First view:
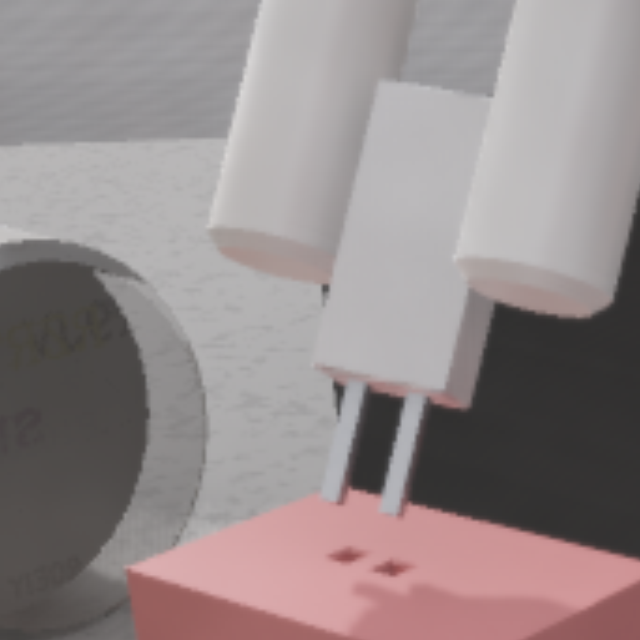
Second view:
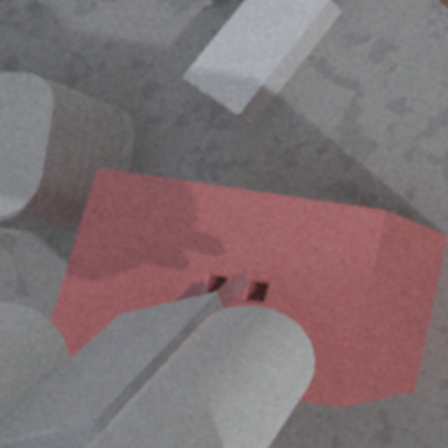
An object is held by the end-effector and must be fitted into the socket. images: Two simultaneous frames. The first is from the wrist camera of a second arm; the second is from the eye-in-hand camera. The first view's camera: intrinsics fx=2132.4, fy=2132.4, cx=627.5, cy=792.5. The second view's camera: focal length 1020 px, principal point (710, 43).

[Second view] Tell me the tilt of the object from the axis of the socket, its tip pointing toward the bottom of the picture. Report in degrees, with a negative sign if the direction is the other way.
-31

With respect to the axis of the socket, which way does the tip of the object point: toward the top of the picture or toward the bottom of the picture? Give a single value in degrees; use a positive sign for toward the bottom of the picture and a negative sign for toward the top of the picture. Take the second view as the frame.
-31

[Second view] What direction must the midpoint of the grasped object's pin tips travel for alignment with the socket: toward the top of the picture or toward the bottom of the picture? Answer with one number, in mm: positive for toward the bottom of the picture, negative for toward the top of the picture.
0.3

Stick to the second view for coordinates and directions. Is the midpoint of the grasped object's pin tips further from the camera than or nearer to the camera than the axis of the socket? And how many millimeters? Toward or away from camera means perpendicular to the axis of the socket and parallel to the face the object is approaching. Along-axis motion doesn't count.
nearer, 0.1 mm

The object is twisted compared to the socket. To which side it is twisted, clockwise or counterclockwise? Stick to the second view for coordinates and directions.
Counterclockwise

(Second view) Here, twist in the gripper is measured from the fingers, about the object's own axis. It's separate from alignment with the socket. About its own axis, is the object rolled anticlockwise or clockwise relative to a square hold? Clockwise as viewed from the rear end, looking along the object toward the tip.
anticlockwise
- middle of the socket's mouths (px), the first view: (370, 561)
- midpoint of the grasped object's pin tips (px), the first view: (361, 508)
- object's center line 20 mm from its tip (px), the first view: (421, 258)
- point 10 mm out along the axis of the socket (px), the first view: (357, 439)
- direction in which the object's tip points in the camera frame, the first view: [-0.24, 0.97, 0.02]
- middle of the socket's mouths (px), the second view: (235, 288)
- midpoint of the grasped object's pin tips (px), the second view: (220, 283)
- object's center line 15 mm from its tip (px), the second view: (153, 353)
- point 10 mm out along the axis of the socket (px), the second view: (197, 284)
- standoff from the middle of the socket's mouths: 4.5 mm
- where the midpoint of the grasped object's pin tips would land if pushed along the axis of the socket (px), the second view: (236, 285)
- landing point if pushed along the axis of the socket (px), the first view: (367, 562)
